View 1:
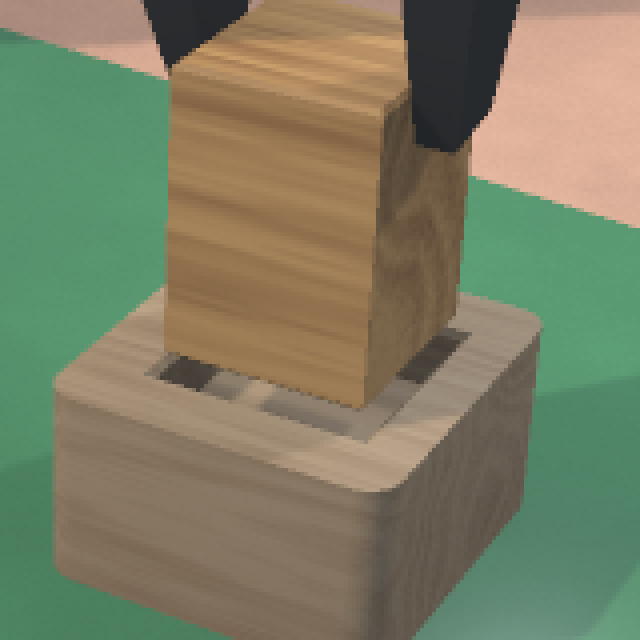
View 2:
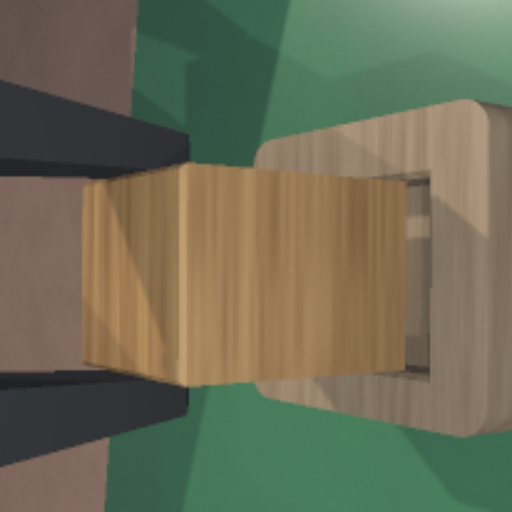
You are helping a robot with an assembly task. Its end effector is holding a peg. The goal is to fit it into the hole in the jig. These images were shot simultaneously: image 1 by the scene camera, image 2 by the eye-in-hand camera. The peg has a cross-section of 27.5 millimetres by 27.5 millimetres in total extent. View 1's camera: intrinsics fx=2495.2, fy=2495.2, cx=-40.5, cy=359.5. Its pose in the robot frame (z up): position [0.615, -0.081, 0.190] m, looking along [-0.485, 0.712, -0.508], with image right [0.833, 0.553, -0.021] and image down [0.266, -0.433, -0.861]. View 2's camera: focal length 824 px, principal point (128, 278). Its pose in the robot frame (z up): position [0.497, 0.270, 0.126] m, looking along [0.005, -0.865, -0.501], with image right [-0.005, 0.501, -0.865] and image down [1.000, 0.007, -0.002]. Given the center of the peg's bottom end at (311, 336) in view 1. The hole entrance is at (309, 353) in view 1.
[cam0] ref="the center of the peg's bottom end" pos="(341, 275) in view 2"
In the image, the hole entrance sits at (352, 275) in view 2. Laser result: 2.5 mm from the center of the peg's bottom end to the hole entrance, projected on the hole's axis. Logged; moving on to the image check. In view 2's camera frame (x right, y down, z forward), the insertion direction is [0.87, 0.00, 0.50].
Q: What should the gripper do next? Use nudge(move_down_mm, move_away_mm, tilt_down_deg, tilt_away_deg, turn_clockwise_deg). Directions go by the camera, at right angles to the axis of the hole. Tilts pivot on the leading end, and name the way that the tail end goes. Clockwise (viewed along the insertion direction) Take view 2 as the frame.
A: nudge(0.0, 0.1, 0, 0, 0)
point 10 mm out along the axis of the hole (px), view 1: (313, 285)
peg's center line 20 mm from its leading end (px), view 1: (319, 196)
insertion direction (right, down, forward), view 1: [0.02, 0.86, 0.51]
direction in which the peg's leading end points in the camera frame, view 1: [0.02, 0.86, 0.51]
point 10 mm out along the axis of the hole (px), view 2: (305, 275)
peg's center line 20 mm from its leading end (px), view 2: (242, 275)
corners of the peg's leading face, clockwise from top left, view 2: (287, 200), (406, 187), (404, 364), (286, 350)
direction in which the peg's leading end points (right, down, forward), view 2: [0.86, 0.00, 0.50]
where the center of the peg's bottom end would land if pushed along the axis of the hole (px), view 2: (352, 275)
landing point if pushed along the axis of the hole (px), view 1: (310, 353)
